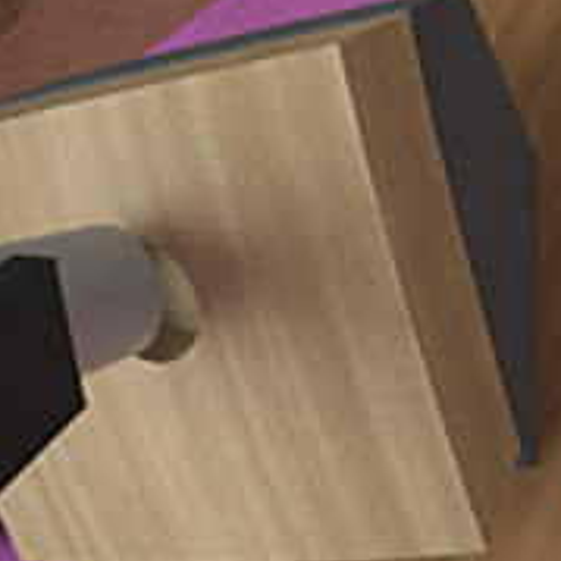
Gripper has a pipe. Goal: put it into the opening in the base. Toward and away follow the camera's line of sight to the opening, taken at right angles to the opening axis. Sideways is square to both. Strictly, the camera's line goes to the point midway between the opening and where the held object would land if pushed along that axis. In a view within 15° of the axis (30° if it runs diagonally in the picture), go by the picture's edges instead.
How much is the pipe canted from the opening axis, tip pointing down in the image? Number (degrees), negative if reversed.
10

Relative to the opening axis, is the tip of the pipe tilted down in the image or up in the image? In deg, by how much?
10° down
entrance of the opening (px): (144, 303)
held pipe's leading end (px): (107, 291)
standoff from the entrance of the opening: 0.97 cm
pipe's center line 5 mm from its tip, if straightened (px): (91, 303)
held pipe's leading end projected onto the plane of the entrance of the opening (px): (136, 270)
